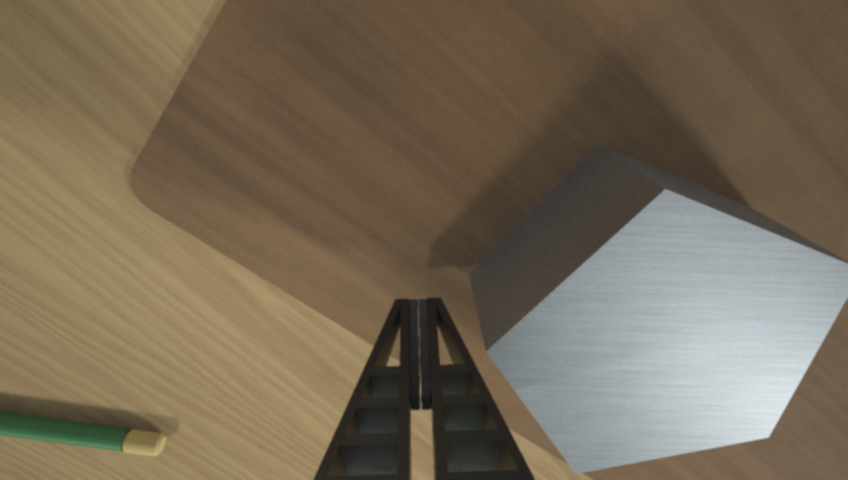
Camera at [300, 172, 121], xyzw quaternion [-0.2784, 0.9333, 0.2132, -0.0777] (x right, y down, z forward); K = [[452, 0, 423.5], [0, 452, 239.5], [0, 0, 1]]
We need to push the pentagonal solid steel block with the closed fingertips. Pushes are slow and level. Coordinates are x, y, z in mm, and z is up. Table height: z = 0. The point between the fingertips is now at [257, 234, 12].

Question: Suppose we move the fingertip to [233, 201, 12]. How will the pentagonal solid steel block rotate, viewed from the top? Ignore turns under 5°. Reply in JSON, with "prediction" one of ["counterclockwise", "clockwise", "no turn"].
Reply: {"prediction": "clockwise"}
